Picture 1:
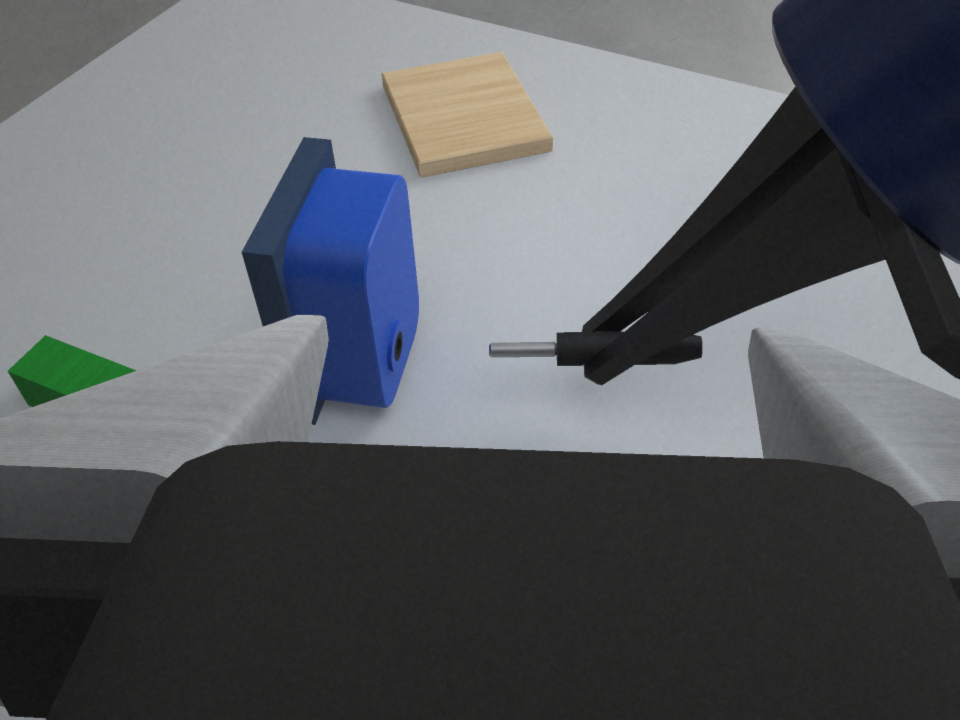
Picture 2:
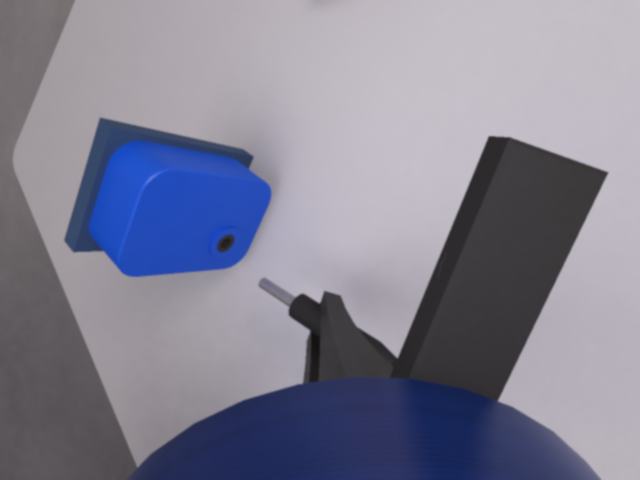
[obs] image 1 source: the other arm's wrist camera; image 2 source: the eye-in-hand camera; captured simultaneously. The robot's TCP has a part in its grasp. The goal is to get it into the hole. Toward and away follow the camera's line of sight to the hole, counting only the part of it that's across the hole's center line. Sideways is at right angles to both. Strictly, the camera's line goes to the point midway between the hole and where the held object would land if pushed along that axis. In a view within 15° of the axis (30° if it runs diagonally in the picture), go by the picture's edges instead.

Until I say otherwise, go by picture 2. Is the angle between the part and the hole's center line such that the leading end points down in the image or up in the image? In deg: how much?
7 degrees down
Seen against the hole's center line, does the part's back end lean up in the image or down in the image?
Up
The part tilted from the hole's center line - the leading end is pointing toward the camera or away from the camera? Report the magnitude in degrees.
6 degrees away
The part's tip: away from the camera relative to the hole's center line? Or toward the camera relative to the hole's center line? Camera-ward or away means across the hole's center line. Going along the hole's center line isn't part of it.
Toward
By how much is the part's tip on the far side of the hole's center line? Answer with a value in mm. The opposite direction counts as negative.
-2.6
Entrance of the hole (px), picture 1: (398,346)
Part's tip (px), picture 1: (489,350)
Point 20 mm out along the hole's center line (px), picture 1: (470,355)
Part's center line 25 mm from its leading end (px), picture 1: (583,348)
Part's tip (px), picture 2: (261,281)
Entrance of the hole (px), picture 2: (225,243)
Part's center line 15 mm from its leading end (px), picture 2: (291,301)
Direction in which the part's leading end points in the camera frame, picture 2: [-0.74, -0.39, 0.54]
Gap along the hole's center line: 25.3 mm
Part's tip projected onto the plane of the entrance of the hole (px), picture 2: (219,243)
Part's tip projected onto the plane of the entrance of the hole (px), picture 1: (397,338)
